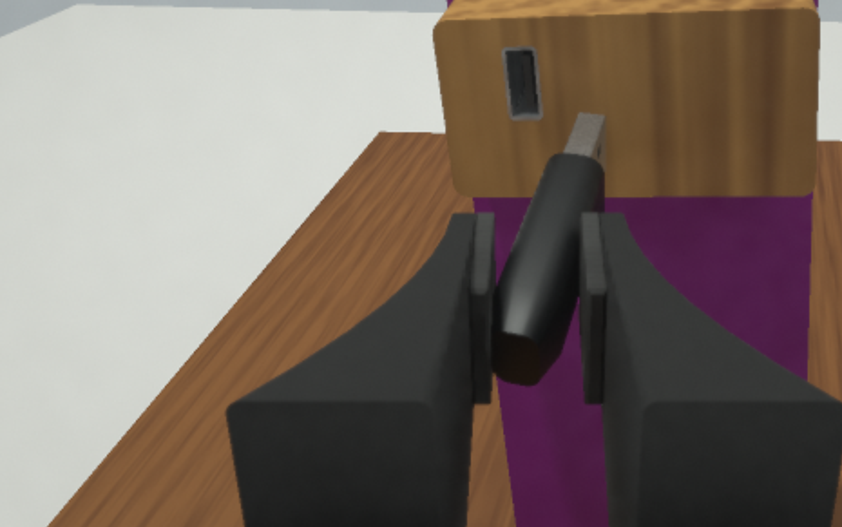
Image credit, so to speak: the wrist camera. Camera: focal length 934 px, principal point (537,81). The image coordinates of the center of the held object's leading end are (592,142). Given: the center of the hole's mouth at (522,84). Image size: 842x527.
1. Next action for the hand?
Swing the held object's back end 4 deg right and 11 deg toward the camera, pivoting on its tip. Roll it 5 deg counterclockwise, as seen from its back end. Move the held object 14 mm left and 5 mm toward the camera. Then slide it straight in.
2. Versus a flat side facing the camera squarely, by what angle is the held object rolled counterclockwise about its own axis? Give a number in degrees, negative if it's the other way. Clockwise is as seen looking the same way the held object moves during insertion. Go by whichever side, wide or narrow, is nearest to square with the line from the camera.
16
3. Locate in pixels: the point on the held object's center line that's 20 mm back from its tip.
(564,220)
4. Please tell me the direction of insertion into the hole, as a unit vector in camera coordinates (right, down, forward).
[0.15, -0.39, 0.91]
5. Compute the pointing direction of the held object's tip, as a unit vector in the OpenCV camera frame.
[0.26, -0.54, 0.80]
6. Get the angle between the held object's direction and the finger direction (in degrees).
18 deg
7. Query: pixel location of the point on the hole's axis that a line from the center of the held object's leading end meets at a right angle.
(520,90)
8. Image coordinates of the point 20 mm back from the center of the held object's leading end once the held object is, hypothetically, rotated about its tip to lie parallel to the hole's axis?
(579,203)
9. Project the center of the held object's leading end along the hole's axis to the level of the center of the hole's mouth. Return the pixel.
(594,135)
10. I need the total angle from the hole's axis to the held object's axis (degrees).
12 deg
